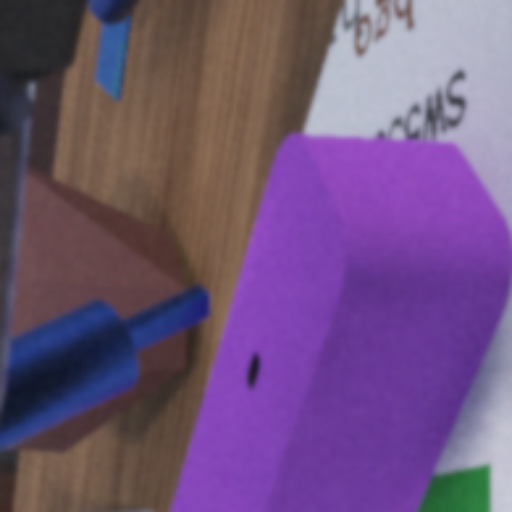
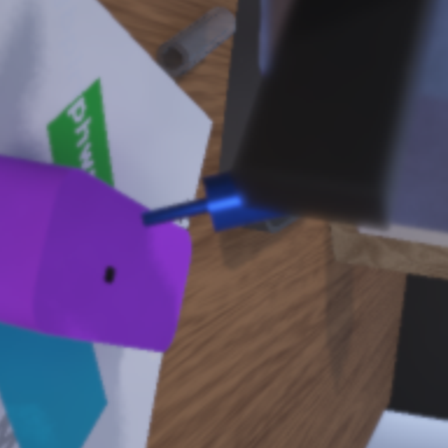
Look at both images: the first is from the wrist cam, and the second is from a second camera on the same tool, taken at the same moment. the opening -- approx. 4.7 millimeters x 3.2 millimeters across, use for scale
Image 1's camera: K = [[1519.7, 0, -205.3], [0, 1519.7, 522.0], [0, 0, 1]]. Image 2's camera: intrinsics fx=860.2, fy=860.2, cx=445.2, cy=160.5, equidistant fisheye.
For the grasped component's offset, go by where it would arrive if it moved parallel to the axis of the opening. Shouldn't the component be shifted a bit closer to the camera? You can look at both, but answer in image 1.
No
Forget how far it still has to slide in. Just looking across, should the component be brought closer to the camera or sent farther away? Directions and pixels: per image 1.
farther away
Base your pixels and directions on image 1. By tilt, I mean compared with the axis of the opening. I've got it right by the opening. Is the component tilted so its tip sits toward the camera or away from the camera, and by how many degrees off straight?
Tip away from the camera, 14.0°
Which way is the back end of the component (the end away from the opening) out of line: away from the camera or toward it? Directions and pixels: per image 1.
Toward it
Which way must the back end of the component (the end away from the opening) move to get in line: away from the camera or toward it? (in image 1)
Away from the camera
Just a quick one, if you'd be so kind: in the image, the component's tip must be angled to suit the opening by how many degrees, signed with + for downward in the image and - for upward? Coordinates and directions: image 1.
+25.9°
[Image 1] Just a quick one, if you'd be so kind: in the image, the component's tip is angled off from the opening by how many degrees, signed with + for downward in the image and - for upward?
-25.9°
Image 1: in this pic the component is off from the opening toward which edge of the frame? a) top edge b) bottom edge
a
